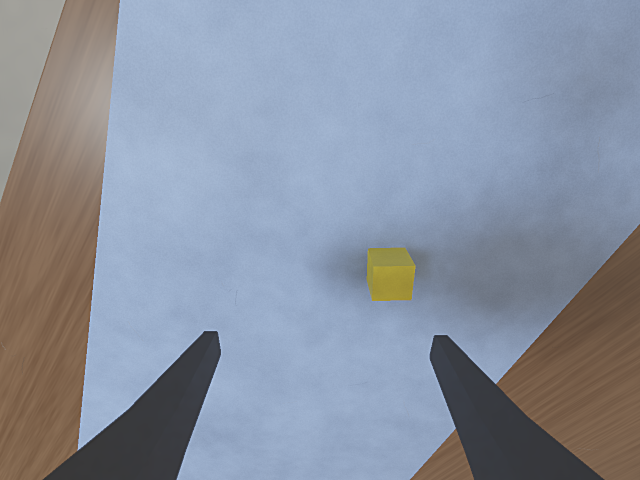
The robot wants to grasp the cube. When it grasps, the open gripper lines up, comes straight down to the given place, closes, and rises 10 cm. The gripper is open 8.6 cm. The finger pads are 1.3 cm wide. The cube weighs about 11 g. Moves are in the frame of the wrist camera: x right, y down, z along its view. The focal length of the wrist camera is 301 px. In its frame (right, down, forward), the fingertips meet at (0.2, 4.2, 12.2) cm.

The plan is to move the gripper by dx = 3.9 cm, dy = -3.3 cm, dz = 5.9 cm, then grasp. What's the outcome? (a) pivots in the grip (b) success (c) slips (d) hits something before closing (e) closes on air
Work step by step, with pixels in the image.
Open fingertips: (316, 253) and (459, 256)
Their height above the table: 0.7 cm
Way in: clear.
The fingers overlap it by 1.6 cm from their tips.
Width at the pads: 2.2 cm
Once gripped, the pads press on it head-on.
Weight: about 11 g
Center of mass: (389, 273), 0.9 cm horizontally from the middle of where it's gripped
The pads can hold that.
Answer: b

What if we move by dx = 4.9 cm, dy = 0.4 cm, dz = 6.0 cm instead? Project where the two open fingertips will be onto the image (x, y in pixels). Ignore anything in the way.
(333, 315) and (475, 317)

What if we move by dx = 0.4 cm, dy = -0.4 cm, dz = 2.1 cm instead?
(243, 318) and (424, 321)

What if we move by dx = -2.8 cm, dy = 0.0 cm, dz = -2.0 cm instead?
(117, 361) and (370, 365)

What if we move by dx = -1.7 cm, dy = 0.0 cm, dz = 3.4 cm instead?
(208, 319) and (374, 322)

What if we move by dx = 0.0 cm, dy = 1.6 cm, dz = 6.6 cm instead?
(254, 331) and (392, 334)

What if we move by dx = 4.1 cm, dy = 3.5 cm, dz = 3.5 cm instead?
(320, 387) and (485, 389)

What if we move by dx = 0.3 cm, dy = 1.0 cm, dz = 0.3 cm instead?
(228, 362) and (434, 365)
